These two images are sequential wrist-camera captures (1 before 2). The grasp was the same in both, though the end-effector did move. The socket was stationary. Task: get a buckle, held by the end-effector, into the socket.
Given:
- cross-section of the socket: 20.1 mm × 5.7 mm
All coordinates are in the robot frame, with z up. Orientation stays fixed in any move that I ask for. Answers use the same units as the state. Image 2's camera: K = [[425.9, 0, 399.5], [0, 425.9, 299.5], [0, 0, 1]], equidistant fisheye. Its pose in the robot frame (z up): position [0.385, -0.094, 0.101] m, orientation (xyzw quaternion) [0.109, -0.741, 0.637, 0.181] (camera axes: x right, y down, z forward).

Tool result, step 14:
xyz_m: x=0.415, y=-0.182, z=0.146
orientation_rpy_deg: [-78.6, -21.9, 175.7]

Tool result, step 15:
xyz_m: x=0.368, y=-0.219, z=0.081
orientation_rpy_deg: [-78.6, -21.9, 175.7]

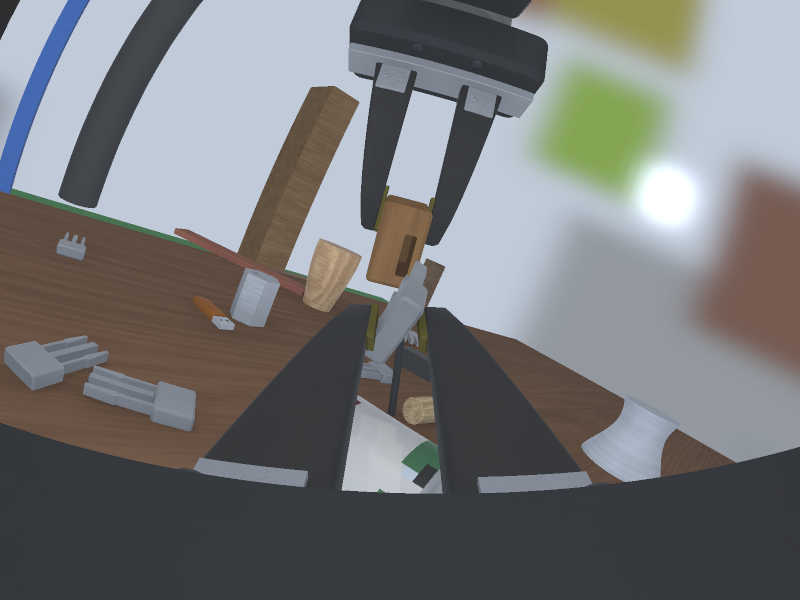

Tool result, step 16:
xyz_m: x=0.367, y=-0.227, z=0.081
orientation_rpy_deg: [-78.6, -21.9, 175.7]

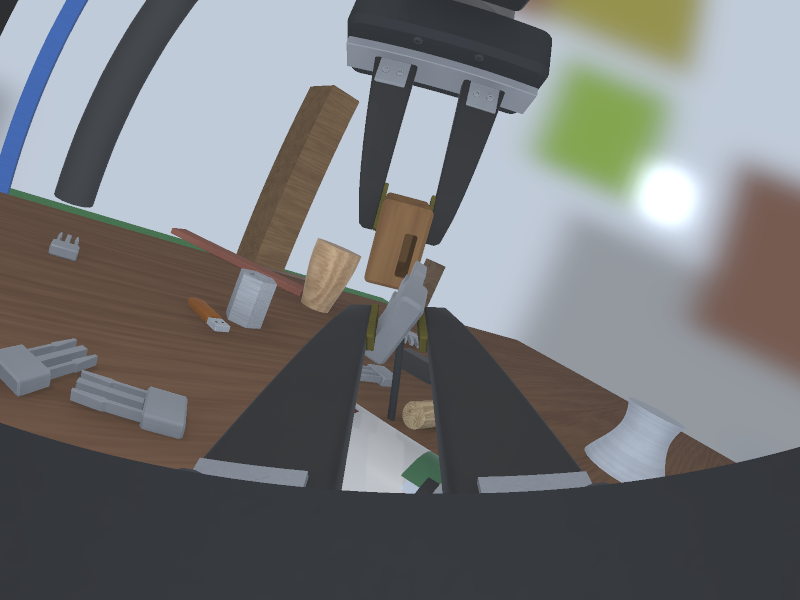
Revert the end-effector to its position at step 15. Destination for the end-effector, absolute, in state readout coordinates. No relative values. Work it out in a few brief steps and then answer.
Now at x=0.367, y=-0.227, z=0.081
Move by x=0.001, y=0.008, z=0.000
x: 0.367 + 0.001 = 0.368
y: -0.227 + 0.008 = -0.219
z: 0.081 + 0.000 = 0.081
Answer: x=0.368, y=-0.219, z=0.081
